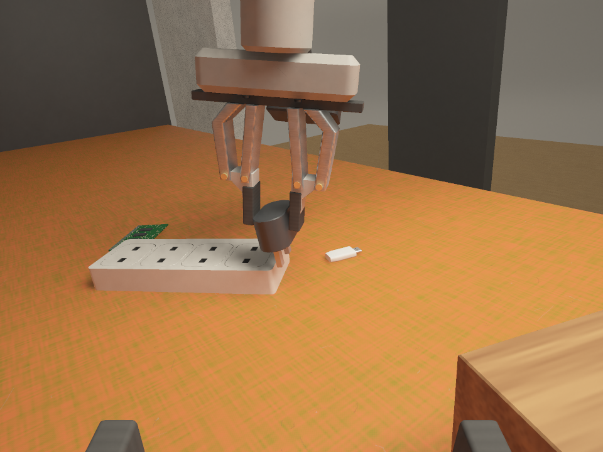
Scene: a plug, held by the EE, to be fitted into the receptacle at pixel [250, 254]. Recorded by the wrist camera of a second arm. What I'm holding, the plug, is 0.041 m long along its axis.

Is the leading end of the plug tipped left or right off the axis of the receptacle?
Right

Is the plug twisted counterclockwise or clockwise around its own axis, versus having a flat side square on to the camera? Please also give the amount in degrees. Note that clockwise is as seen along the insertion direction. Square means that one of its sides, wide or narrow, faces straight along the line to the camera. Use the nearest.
Clockwise, 21°

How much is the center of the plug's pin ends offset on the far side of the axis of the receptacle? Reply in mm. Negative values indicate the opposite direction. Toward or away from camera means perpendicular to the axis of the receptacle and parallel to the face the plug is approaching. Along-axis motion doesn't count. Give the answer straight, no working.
-22.2

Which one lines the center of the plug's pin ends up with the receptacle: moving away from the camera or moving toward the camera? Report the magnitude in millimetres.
Away, 22.2 mm
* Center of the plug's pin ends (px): (284, 258)
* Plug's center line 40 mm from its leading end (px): (272, 210)
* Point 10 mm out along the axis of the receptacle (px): (248, 243)
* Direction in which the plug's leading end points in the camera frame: [0.21, 0.91, 0.35]
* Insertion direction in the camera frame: [0.09, 0.92, 0.38]
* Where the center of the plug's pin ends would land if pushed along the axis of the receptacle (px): (285, 262)
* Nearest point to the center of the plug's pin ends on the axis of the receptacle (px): (249, 251)
